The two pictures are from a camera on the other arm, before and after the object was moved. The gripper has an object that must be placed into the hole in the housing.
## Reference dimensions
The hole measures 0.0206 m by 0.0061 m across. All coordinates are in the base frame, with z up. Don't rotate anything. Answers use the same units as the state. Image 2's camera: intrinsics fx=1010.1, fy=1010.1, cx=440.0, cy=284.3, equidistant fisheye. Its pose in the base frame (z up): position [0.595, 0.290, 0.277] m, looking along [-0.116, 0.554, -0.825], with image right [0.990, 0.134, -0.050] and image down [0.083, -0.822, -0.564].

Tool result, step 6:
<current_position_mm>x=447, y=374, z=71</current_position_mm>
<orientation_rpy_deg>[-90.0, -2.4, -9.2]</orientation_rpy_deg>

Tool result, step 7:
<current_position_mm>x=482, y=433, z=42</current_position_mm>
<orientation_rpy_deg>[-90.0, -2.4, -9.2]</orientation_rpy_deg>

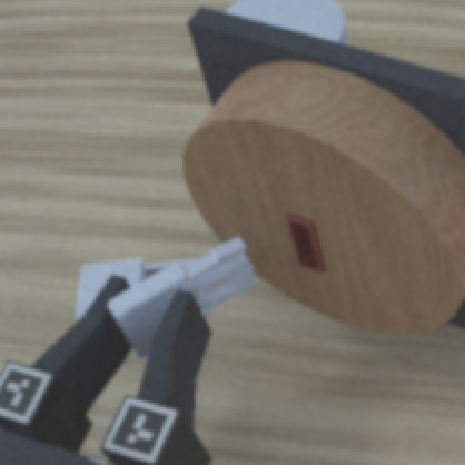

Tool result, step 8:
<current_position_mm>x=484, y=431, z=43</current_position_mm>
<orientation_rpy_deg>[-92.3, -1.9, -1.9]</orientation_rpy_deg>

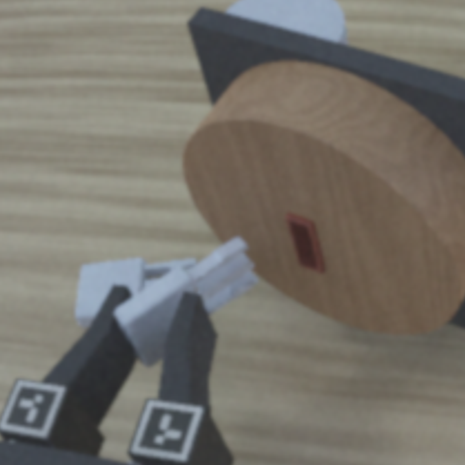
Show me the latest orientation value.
[-92.3, -1.9, -1.9]
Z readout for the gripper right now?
43
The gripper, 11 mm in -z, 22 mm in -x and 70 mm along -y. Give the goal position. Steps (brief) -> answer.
Now at x=484, y=431, z=43
Move by x=-22, y=-70, z=-11
x: 484 - 22 = 462
y: 431 - 70 = 361
z: 43 - 11 = 32
Answer: x=462, y=361, z=32
